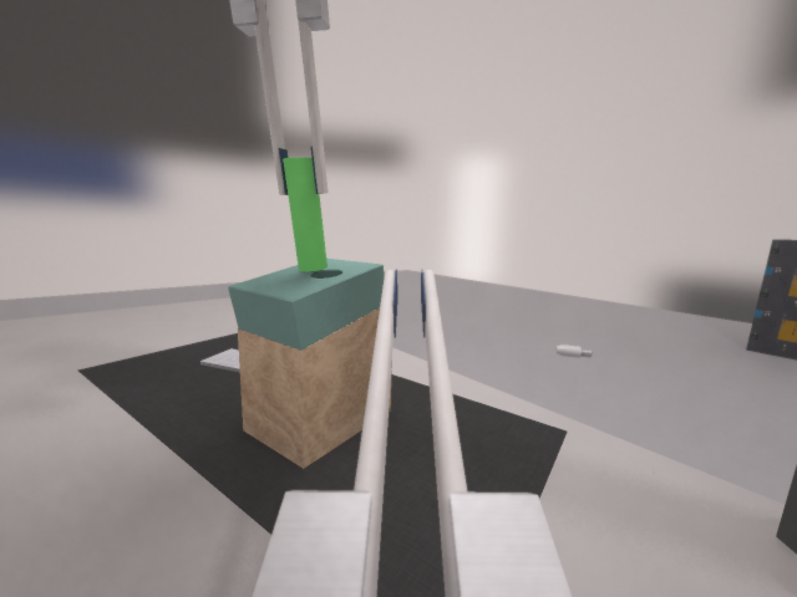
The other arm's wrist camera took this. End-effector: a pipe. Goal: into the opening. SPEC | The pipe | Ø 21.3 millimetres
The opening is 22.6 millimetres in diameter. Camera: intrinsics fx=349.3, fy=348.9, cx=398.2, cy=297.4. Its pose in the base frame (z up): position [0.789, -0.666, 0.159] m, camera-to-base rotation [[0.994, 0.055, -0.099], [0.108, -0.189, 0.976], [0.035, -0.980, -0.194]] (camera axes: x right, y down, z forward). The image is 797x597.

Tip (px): (313, 267)
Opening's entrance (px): (327, 273)
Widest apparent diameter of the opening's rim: 31 px
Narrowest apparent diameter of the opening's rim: 8 px
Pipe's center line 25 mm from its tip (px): (308, 234)
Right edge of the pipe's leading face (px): (327, 266)
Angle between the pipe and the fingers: 0°
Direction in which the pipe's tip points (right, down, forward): [0.04, 0.95, 0.32]
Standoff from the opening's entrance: 3.8 mm
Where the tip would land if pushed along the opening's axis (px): (313, 272)

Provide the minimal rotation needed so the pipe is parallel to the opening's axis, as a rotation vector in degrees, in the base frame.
[1, -2, 0]

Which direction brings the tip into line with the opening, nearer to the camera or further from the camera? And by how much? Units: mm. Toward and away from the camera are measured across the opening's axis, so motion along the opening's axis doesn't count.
Hard to tell from this view: probably between 14.0 mm nearer and 2.0 mm further. I'd look again from closer, or from another side.

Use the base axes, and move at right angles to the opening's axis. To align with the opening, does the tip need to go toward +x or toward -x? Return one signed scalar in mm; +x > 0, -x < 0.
11.6

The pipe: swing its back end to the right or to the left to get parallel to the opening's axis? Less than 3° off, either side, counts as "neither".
neither

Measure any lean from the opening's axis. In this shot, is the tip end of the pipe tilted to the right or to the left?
It's tilted to the left.

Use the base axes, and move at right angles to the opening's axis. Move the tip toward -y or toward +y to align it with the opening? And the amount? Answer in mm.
Hard to tell from this view: somewhere between 11.0 mm -y and 0.0 mm. I'd look again from closer, or from another side.

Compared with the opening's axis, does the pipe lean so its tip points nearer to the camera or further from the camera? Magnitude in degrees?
1° nearer

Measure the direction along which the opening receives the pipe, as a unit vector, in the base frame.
[0.09, 0.16, -0.98]
